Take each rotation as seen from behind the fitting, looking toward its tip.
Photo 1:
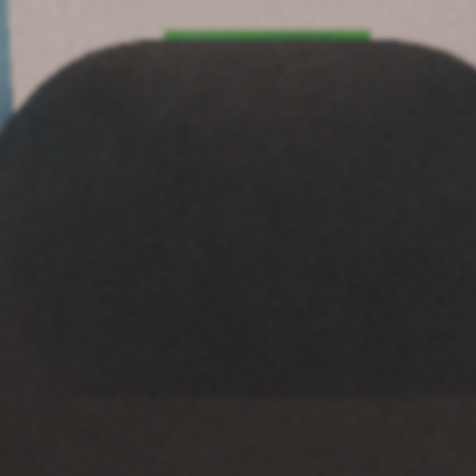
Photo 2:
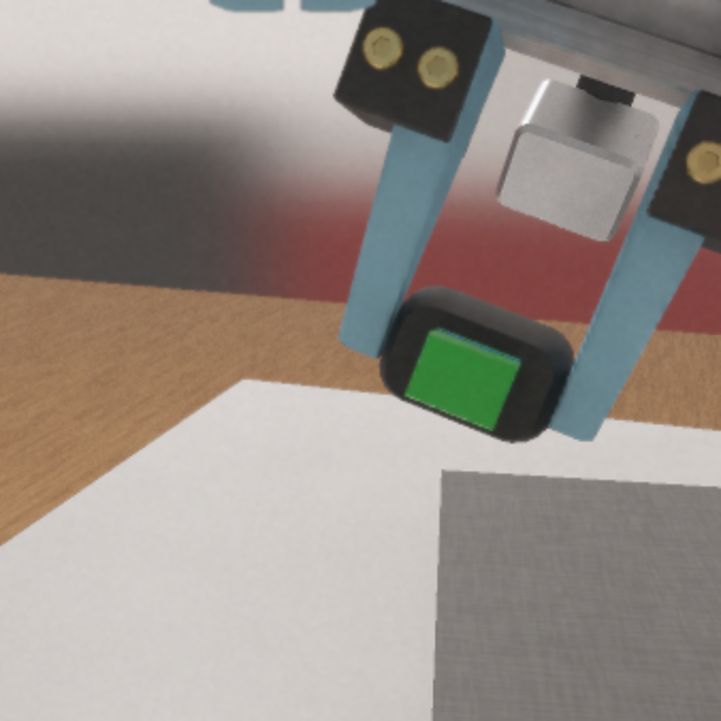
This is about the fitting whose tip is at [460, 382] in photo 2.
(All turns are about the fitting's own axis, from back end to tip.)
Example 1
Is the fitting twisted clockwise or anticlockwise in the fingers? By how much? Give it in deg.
0°
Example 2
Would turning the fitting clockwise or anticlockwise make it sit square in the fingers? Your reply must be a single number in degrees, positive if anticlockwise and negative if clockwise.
0
